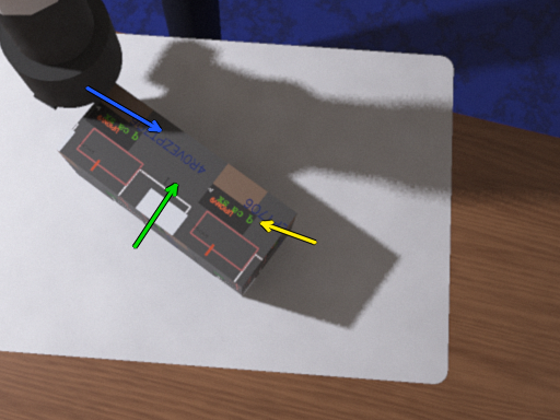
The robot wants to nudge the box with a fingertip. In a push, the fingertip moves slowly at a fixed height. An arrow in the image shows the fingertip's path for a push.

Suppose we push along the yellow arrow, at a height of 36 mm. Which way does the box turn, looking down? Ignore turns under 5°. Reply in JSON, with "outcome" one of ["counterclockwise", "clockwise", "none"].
{"outcome": "none"}
